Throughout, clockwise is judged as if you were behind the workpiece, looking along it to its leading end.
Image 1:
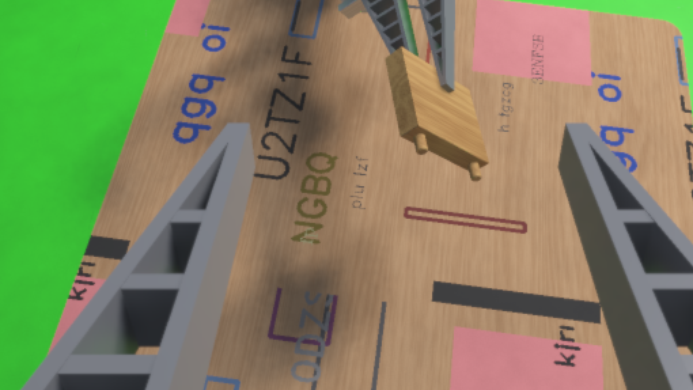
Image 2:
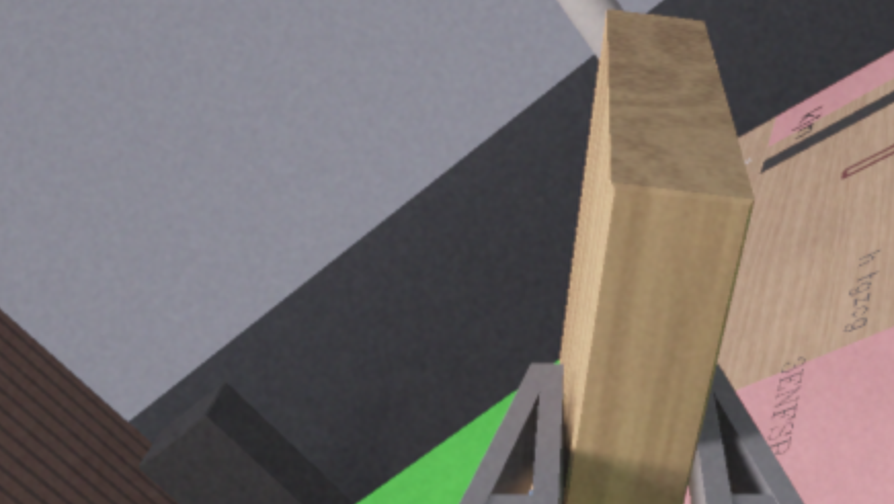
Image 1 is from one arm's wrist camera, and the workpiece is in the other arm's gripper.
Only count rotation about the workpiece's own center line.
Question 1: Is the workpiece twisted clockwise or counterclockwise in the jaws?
Clockwise
